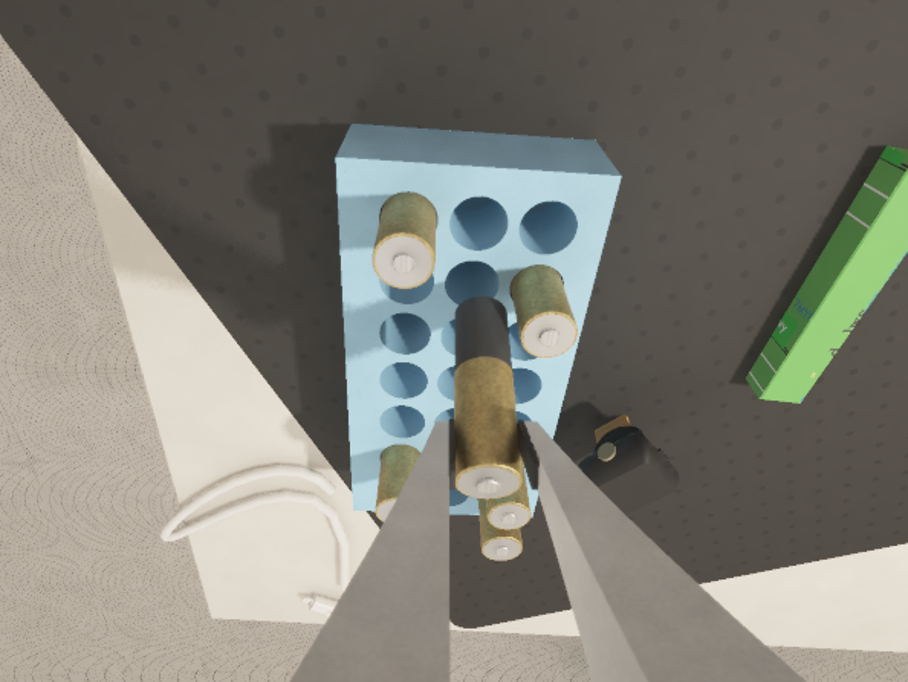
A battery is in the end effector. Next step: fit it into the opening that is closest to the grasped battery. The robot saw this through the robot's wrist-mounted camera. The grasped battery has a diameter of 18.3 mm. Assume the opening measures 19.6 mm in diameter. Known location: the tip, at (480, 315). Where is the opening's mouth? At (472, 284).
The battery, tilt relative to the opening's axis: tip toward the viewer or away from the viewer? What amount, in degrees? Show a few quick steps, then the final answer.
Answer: If it were straight, the battery would be seen about 34° from end-on
It's seen about 44° from end-on
Its back end leans 44 - 34 = 10° away from the viewer, so its tip points toward the viewer
Answer: toward, 10 degrees
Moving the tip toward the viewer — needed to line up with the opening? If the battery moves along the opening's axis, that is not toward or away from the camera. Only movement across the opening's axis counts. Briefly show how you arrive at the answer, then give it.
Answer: Tip at (480, 315), opening at (472, 284)
Gap along the axis ≈ 10.9 mm
Pushed straight in, it lands at (479, 298)
Its miss has a component of 14.1 px away from the viewer
Scale that way ≈ 2.37 px/mm
Offset = 14.1 / 2.37 = 5.9 mm
Answer: yes
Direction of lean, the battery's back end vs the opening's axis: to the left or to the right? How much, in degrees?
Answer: left, 2 degrees
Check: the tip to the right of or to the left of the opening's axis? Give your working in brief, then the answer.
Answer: Tip at (480, 315), opening at (472, 284)
Gap along the axis ≈ 10.9 mm
Pushed straight in, it lands at (479, 298)
Its miss has a component of 5.8 px to the right
Scale that way ≈ 2.78 px/mm
Offset = 5.8 / 2.78 = 2.1 mm
Answer: right
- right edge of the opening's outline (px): (499, 282)
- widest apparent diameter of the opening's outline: 55 px
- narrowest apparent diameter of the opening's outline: 47 px
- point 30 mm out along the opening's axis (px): (476, 333)
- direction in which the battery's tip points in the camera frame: [0.01, -0.73, 0.69]
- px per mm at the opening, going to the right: 2.8
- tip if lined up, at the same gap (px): (473, 301)
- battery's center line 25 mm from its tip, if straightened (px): (485, 359)
